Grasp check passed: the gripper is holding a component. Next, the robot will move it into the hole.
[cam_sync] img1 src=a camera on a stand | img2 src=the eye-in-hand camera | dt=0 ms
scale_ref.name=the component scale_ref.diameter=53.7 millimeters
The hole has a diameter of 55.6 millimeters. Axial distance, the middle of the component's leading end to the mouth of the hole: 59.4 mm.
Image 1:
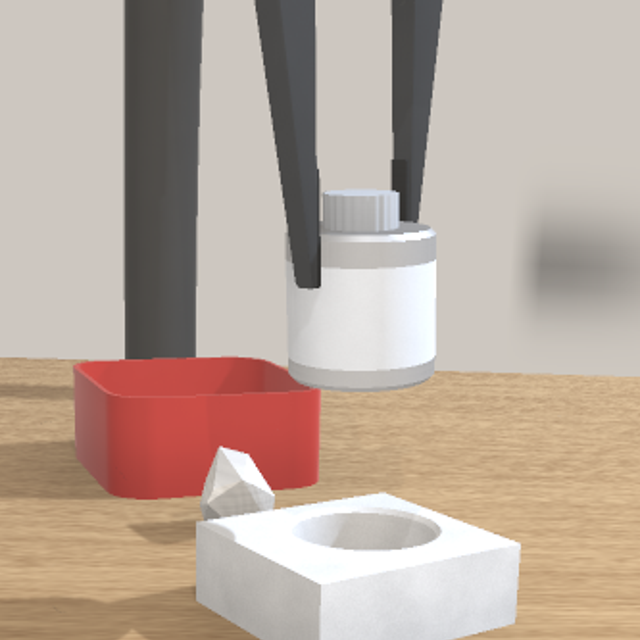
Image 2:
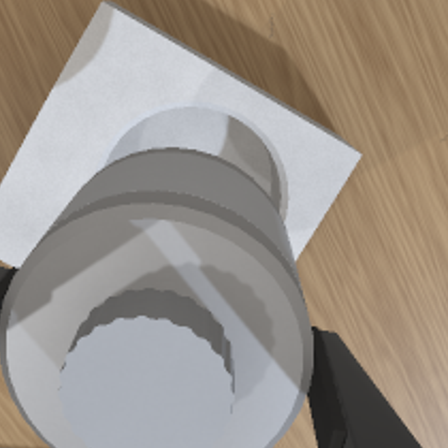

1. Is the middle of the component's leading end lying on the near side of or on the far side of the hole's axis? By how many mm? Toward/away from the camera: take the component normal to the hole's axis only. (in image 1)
4.9 mm to the near side
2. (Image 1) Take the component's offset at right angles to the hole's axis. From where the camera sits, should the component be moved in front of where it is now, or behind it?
behind
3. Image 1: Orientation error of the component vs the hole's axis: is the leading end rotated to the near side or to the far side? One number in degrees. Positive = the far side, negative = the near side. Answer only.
4
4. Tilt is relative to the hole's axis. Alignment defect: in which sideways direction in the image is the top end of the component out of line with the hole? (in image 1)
Left
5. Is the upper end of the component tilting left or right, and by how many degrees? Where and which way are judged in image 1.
Left, 2 degrees
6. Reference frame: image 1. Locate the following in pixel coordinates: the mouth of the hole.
x=364, y=527
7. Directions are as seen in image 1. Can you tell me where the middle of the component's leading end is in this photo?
x=361, y=376
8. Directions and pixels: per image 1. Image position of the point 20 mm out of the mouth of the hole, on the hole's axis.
x=365, y=476
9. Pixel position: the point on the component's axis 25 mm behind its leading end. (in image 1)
x=361, y=308
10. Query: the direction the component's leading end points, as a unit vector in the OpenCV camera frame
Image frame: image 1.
[0.00, 0.95, 0.32]
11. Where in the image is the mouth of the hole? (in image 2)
x=190, y=199
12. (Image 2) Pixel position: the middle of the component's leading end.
x=173, y=261
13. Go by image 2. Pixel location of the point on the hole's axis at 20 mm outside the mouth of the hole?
x=192, y=217
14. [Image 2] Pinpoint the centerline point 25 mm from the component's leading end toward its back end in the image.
x=165, y=300
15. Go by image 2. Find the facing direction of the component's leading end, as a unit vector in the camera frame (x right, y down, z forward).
[-0.01, -0.17, 0.99]
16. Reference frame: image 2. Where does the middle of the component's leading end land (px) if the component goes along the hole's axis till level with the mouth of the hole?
x=171, y=196
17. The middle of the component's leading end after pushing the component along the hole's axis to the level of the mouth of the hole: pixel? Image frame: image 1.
x=356, y=530
